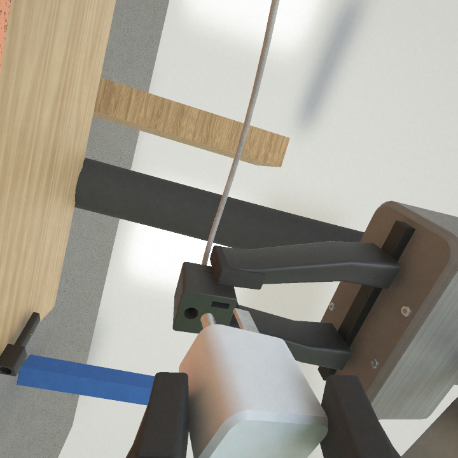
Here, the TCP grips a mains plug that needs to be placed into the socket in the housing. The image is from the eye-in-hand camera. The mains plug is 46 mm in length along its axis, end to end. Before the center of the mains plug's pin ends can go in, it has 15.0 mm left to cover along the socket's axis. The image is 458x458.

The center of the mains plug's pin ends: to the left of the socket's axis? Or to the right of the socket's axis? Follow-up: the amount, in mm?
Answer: Right, 5.9 mm
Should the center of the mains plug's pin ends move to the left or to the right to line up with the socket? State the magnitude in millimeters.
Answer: Left, 5.9 mm
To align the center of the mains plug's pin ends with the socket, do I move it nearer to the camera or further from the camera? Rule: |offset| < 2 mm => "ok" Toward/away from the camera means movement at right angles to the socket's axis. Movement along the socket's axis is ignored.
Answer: Further
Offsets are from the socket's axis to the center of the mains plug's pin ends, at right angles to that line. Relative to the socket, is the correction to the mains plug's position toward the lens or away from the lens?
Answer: Away from the lens
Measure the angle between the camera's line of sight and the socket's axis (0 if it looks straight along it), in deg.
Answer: 40 degrees
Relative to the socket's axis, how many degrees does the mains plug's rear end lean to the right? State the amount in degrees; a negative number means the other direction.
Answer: +9
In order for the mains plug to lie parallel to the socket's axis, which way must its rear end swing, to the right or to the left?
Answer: Left
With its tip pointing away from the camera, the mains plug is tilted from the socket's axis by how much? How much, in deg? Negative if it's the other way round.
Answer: -3
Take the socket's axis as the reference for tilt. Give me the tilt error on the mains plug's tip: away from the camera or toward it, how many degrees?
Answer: Toward the camera, 3°
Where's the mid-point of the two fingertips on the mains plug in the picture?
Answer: [255, 402]
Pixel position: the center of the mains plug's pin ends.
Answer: [220, 320]
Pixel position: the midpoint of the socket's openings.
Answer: [204, 315]
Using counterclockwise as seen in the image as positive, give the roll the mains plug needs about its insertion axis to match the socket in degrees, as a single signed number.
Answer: 13
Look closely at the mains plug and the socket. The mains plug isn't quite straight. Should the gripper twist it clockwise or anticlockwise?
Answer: anticlockwise
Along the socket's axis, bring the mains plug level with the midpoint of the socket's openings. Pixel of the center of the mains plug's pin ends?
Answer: [217, 295]
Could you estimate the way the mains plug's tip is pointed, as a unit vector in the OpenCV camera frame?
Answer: [-0.28, -0.44, 0.85]
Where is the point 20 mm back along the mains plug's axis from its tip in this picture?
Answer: [236, 364]
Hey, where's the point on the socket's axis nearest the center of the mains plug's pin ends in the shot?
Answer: [206, 341]
